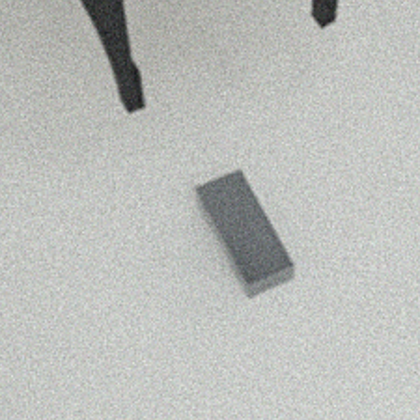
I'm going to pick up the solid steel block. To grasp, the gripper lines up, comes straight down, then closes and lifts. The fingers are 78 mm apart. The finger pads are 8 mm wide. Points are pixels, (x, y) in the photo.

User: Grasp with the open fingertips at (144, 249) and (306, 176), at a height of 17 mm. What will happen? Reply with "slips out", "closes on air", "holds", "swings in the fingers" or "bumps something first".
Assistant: closes on air
